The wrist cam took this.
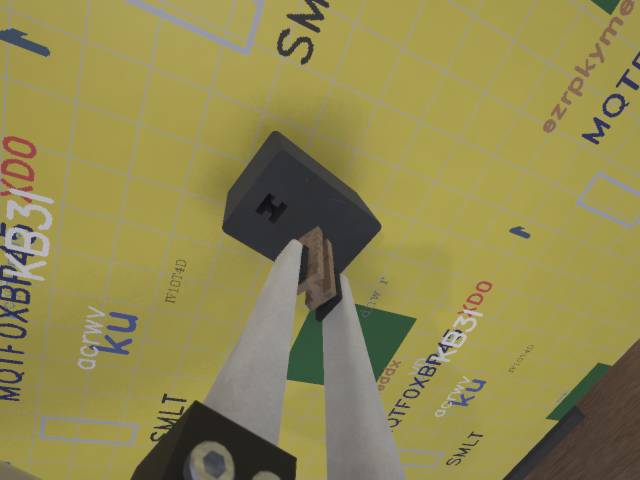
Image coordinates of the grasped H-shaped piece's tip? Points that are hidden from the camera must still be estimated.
(315, 241)
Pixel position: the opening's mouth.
(271, 208)
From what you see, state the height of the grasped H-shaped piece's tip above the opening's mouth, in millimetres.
12
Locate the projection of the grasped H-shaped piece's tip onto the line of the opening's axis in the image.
(273, 219)
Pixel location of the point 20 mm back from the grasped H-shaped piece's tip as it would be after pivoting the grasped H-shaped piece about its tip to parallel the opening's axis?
(323, 263)
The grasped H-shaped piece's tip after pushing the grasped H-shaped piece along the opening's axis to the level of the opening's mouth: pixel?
(311, 229)
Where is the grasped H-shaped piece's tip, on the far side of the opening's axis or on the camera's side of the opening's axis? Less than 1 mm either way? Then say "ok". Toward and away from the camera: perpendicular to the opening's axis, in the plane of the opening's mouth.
Far side
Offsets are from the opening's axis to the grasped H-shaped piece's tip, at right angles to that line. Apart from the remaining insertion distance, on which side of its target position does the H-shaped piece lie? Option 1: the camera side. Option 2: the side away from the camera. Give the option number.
2
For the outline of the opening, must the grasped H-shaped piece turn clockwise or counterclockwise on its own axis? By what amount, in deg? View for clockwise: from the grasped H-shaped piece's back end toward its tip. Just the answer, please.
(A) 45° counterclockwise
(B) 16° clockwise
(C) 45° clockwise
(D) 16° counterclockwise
D
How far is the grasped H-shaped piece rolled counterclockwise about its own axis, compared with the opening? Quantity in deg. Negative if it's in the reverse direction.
-16
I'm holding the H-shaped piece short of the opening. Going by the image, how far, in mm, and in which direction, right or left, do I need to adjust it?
16 mm, left
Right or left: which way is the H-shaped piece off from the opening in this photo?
It's off to the right.
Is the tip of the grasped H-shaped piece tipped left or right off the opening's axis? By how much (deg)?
8° right
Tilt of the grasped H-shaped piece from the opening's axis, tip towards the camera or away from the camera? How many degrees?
10° away
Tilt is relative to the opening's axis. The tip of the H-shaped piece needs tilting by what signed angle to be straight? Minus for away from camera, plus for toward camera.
+10°
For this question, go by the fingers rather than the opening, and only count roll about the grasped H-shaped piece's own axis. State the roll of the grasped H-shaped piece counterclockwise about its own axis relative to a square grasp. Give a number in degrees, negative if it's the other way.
-16
